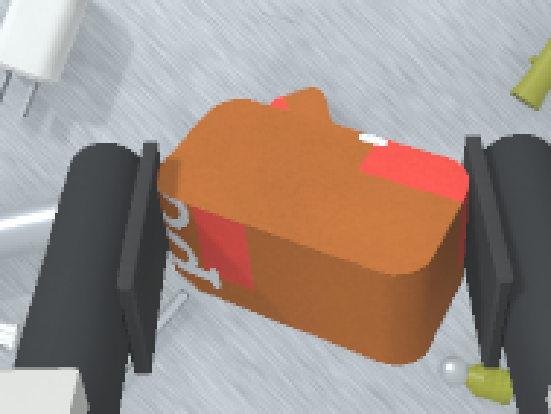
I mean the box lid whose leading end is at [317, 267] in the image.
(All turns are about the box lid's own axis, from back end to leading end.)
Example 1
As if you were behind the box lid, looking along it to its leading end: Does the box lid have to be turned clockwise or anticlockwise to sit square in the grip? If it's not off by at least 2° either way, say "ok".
anticlockwise

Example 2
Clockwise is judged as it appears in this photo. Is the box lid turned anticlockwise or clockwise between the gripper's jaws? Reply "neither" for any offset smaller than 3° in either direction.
clockwise

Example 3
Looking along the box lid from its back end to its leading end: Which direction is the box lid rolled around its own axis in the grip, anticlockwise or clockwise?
clockwise

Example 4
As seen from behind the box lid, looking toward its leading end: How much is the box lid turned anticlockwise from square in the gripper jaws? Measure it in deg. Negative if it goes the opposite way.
-28
